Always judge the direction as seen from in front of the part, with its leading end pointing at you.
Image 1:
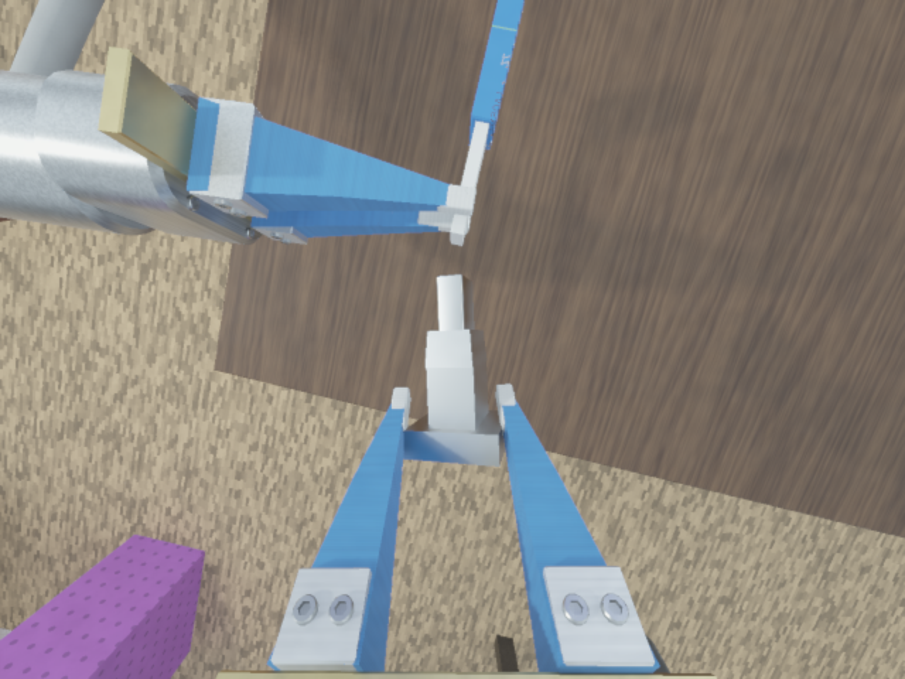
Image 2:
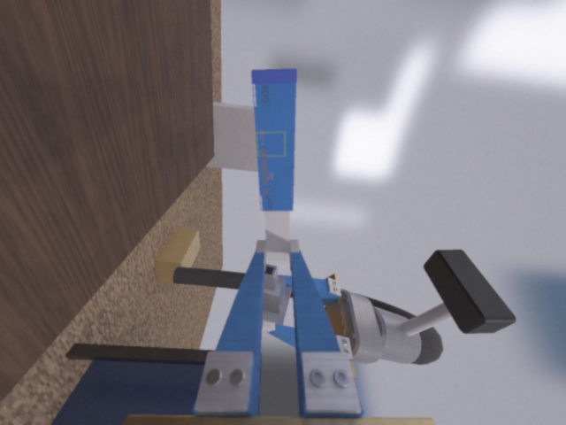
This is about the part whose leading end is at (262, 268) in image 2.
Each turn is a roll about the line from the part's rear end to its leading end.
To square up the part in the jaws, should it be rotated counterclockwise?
Yes

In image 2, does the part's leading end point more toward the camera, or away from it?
Toward
